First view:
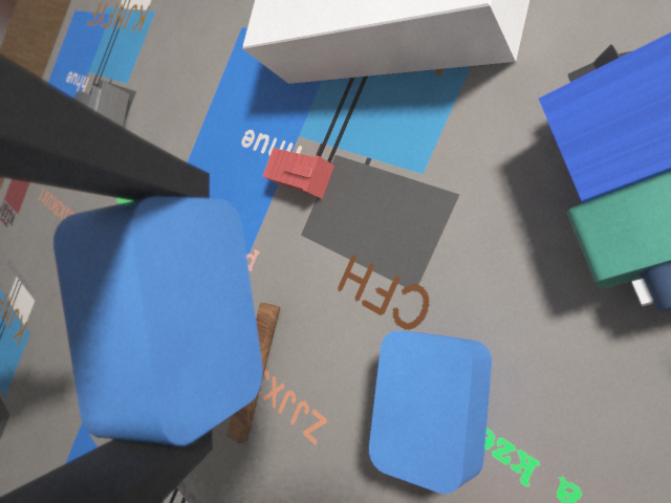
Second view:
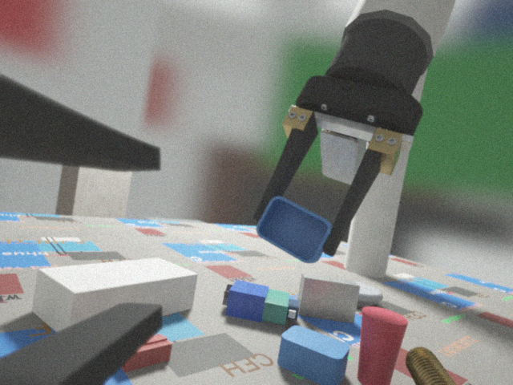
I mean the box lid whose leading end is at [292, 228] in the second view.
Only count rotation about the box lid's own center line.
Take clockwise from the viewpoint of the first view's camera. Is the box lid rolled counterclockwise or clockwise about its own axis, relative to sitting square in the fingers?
counterclockwise
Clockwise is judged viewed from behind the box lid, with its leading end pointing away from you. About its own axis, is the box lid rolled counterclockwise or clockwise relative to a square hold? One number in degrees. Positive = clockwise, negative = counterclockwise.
-6
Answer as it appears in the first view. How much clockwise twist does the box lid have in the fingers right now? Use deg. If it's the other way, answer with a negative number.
-6
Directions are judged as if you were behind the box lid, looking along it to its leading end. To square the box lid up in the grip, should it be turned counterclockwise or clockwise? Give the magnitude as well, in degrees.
6 degrees clockwise
